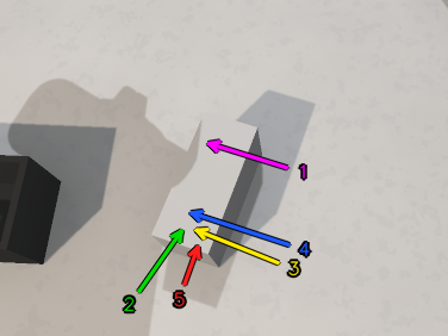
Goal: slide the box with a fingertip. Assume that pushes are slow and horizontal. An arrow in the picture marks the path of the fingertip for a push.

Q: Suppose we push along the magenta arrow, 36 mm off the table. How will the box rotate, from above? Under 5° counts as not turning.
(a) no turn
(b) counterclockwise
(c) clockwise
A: b
